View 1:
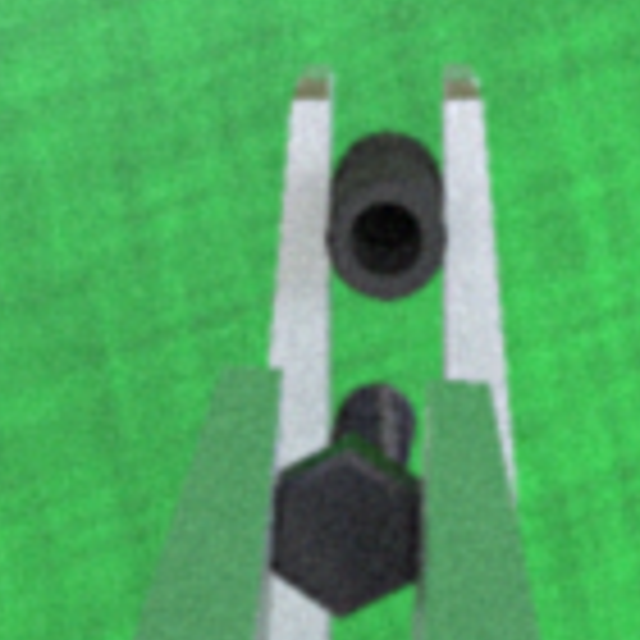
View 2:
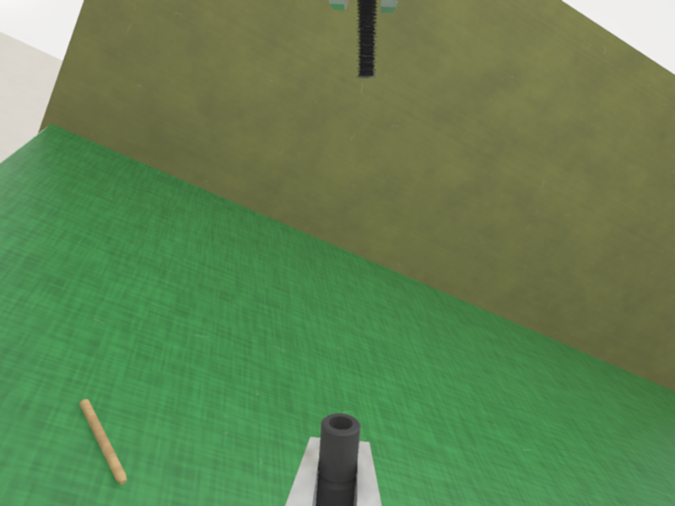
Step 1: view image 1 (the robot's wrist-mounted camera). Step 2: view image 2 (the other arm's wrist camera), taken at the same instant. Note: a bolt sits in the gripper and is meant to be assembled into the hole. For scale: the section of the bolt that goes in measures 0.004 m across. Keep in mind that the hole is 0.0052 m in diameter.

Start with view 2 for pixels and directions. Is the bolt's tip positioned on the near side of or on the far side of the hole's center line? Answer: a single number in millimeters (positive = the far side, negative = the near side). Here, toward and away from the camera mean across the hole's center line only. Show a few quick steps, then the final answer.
Tip at (366, 77), hole at (341, 422)
Gap along the axis ≈ 71.7 mm
Pushed straight in, it lands at (340, 412)
Its miss has a component of 10.0 px to the far side
Scale that way ≈ 2.49 px/mm
Offset = 10.0 / 2.49 = 4.0 mm
Final answer: +4.0

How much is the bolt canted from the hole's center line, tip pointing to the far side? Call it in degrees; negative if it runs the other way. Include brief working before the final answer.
If it were straight, the bolt would be seen about 90° from end-on
It's seen about 89° from end-on
Its back end leans 90 - 89 = 1° to the near side, so its tip points to the far side
Final answer: +1

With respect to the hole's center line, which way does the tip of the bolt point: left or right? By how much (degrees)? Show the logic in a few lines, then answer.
Tip at (366, 77)
10 mm back along its center line: (366, 20)
If it were straight, that would be at (370, 21)
The difference has a component of 3.8 px left
At about 5.44 px/mm, that's 3.8 / 5.44 = 0.7 mm
Its back end leans asin(0.7 / 10) = 4° that way, so its tip points right
Final answer: right, 4°

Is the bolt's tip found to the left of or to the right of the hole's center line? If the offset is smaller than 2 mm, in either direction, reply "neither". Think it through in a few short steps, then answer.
Tip at (366, 77), hole at (341, 422)
Gap along the axis ≈ 71.7 mm
Pushed straight in, it lands at (340, 412)
Its miss has a component of 0.8 px left
Scale that way ≈ 4.58 px/mm
Offset = 0.8 / 4.58 = 0.2 mm
Final answer: neither
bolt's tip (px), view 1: (376, 422)
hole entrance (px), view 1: (386, 239)
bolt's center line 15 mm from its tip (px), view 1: (350, 513)
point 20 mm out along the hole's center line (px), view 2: (347, 337)
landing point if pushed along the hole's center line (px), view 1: (383, 180)

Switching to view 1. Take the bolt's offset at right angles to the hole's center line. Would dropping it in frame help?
Yes

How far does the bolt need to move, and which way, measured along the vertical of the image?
4.0 mm toward the bottom
